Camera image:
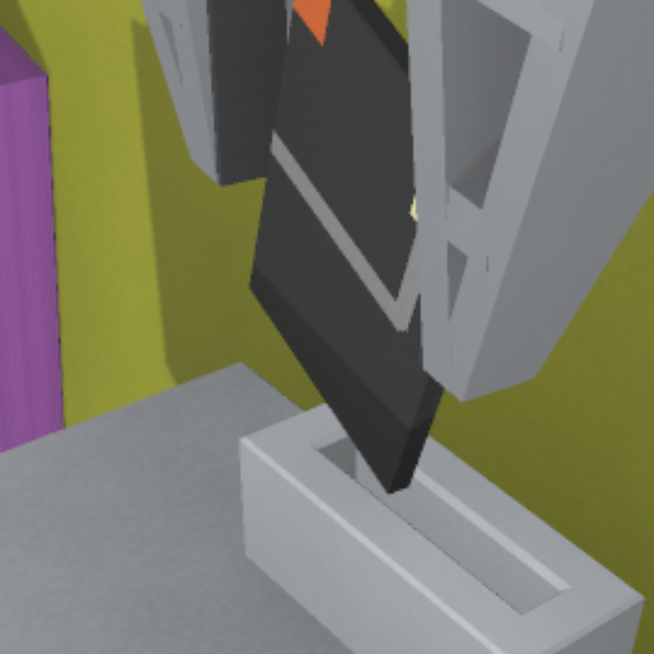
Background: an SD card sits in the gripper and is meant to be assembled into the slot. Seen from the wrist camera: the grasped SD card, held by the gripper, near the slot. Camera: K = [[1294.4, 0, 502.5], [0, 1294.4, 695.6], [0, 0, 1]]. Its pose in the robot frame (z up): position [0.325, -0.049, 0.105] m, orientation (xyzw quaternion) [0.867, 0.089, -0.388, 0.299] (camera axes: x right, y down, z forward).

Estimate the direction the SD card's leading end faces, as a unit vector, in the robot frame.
[-0.53, -0.85, -0.02]
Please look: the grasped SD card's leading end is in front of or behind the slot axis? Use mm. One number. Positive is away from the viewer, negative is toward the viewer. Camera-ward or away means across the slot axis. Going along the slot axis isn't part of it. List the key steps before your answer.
Leading end at (326, 386), slot at (434, 512)
Gap along the axis ≈ 5.2 mm
Pushed straight in, it lands at (326, 435)
Its miss has a component of 69.9 px away from the viewer
Scale that way ≈ 7.13 px/mm
Offset = 69.9 / 7.13 = 9.8 mm
Final answer: +9.8
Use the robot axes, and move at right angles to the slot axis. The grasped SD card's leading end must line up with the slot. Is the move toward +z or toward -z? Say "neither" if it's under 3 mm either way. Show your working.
Move to the right ≈ 9.5 mm, along [0.63, -0.17, -0.76]
Move away from the viewer ≈ -9.8 mm, along [-0.73, 0.20, -0.65]
z: 9.5 × -0.76 + -9.8 × -0.65 = -0.8 mm
Final answer: neither
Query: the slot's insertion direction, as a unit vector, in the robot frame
[-0.26, -0.97, 0.00]
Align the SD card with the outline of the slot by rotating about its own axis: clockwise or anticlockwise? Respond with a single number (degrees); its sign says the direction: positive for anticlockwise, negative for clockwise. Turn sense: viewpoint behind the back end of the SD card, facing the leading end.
+7
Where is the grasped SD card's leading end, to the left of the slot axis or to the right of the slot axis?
left
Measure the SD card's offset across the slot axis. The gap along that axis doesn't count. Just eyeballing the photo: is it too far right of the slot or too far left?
It's too far left.
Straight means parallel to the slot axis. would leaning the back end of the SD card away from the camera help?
yes
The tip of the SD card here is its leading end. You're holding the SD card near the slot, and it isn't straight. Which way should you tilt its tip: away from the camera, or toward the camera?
toward
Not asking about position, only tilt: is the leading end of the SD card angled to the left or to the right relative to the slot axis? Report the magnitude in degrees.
left, 10 deg
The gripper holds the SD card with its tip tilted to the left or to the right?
The tip is tilted to the left.
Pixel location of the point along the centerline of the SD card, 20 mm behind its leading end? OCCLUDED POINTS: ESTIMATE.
(371, 203)
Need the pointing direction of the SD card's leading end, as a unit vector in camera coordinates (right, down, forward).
[-0.28, 0.47, 0.84]
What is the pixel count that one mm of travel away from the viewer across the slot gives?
7.5
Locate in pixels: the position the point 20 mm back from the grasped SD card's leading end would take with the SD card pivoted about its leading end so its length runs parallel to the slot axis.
(327, 158)
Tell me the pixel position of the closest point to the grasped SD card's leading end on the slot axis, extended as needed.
(438, 462)
